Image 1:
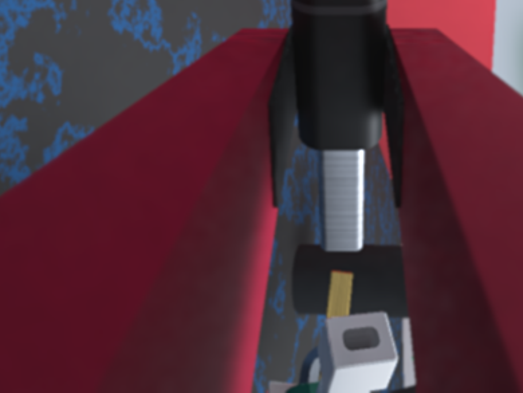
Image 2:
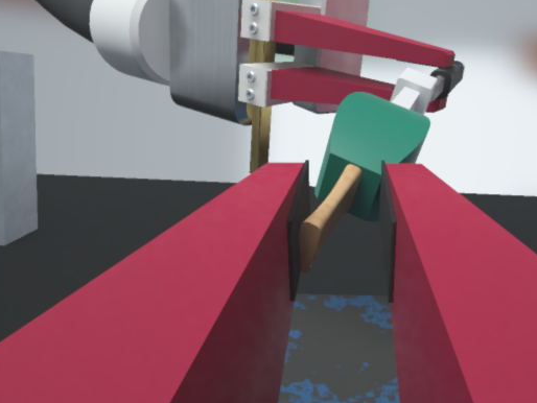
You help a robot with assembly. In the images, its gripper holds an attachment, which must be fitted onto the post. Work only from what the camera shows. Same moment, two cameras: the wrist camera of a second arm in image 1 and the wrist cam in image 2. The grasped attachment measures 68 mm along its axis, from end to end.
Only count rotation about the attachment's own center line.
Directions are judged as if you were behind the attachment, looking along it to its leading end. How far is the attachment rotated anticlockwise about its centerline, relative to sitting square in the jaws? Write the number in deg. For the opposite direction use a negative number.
-15

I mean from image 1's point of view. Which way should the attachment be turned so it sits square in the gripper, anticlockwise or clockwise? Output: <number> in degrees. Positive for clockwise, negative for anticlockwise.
+15

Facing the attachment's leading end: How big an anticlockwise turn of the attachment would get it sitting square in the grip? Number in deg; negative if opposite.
-15

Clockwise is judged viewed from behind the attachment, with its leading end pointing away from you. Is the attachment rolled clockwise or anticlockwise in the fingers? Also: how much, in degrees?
clockwise, 15°

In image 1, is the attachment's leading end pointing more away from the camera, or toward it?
toward
